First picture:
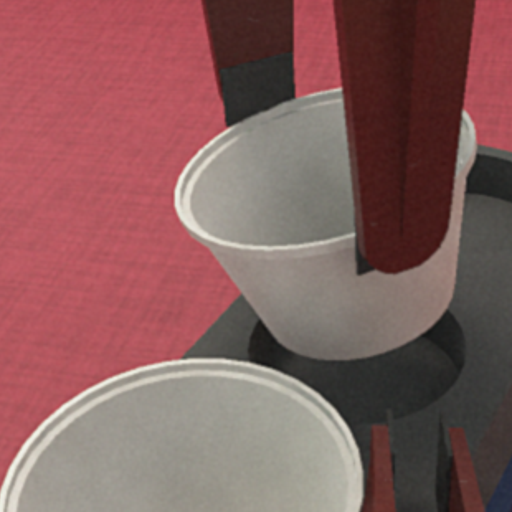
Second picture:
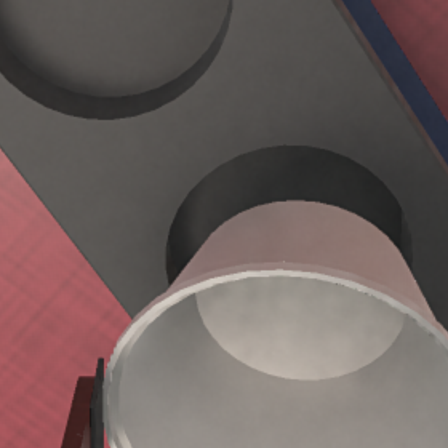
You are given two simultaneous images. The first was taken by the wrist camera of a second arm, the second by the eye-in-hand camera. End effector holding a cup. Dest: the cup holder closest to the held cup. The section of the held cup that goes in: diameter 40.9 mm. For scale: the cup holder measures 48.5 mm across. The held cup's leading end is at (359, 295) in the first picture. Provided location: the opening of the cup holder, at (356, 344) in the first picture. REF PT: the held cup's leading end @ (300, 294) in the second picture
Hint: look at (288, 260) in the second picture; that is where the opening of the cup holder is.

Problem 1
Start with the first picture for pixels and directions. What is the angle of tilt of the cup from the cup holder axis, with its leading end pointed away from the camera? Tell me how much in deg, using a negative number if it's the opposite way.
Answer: -2

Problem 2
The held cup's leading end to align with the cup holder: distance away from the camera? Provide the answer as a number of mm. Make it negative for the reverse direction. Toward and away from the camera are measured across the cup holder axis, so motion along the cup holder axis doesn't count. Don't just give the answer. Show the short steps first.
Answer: The first picture: leading end at (359, 295), cup holder at (356, 344)
The second picture: leading end at (300, 294), cup holder at (288, 260)
Let g be the gap along the axis, d the offset away from the first picture's camera, and s the offset to the right in the first picture
s ≈ 0.9 mm
In the first picture it looks 10.4 mm out along the axis: 0.75 g + 0.66 d = 10.4
In the second picture it looks 6.5 mm out along the axis: 0.45 g - 0.55 d - 0.71 s = 6.5
Solving: g = 14.7 mm, d = -1.0 mm
Answer: 1.0

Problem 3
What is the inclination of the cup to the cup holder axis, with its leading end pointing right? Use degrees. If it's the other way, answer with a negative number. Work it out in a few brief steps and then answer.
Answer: Leading end at (359, 295)
30 mm back along its center line: (327, 177)
If it were straight, that would be at (356, 177)
The difference has a component of 29.7 px left
At about 5.03 px/mm, that's 29.7 / 5.03 = 5.9 mm
Its back end leans asin(5.9 / 30) = 11° that way, so its leading end points right
Answer: 11

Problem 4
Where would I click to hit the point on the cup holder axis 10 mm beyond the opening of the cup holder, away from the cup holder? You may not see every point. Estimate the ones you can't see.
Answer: (355, 309)

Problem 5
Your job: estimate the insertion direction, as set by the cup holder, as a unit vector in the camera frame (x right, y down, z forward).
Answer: [0.04, 0.83, 0.55]

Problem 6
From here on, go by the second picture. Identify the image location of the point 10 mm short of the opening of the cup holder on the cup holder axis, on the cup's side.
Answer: (292, 284)

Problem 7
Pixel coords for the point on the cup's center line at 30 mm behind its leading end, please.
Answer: (290, 406)

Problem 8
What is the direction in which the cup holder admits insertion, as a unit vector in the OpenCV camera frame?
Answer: [0.03, -0.34, 0.94]

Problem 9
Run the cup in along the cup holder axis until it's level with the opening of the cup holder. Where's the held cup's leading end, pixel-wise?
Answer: (294, 259)

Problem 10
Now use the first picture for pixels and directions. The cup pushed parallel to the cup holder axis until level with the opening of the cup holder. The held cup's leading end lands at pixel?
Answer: (360, 347)
